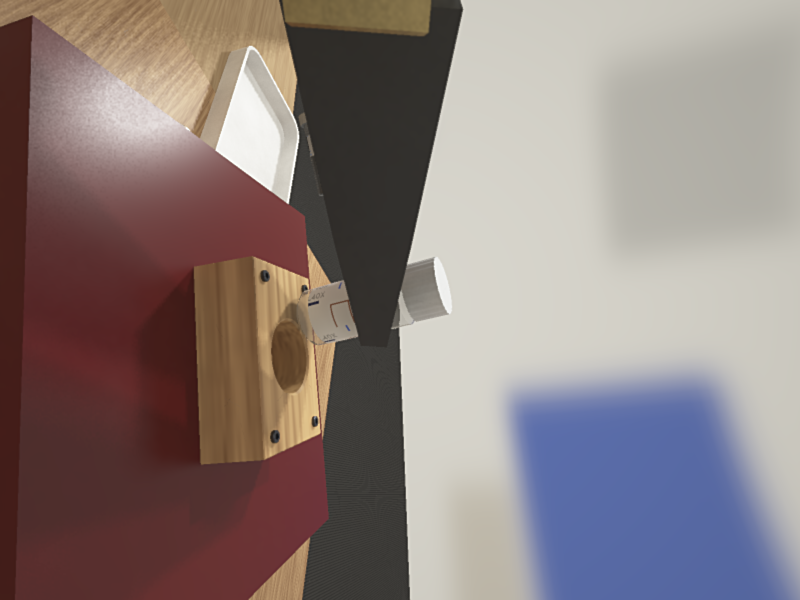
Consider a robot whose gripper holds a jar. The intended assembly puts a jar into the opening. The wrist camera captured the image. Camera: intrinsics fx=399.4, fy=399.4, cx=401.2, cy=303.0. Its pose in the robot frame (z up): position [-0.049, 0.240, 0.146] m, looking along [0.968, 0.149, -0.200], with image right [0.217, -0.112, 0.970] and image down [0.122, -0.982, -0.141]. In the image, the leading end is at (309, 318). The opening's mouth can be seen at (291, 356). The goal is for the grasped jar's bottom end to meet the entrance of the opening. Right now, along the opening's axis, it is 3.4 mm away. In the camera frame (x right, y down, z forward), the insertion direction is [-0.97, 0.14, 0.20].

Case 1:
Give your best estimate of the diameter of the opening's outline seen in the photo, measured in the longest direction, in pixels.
73
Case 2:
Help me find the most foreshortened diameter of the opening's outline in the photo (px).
35
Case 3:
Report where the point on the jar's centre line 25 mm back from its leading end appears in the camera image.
(369, 303)
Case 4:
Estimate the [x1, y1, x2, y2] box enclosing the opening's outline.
[272, 320, 308, 393]
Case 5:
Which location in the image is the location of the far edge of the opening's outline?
(307, 352)
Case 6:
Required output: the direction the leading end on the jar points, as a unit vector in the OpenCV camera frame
[-0.93, 0.23, 0.29]
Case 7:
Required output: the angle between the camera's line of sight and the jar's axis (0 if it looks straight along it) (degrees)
60
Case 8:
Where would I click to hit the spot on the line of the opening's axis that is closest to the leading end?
(300, 355)
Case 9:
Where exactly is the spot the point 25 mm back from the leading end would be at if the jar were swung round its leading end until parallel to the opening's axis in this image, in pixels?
(372, 309)
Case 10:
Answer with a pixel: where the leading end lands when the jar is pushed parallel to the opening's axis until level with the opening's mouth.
(301, 319)
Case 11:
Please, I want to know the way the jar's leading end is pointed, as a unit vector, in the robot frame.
[0.11, -0.08, -0.99]
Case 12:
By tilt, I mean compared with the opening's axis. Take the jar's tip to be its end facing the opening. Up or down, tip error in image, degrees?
Down 5°
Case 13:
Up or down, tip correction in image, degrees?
Up 5°
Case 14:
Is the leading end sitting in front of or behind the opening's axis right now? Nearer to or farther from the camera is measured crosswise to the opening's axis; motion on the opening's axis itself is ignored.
behind
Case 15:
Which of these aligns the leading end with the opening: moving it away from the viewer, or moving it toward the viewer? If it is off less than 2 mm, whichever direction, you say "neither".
toward
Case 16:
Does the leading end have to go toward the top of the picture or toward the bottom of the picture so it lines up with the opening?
down
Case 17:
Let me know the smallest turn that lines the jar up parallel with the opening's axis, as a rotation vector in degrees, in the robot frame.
[4, 6, 0]
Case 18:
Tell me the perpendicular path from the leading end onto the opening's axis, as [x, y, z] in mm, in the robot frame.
[-9.6, -13.8, 0.0]
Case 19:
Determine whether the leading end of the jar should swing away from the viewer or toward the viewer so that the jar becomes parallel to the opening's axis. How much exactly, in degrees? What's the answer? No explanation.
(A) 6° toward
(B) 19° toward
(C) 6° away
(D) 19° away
A
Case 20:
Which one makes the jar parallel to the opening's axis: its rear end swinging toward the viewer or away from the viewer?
away
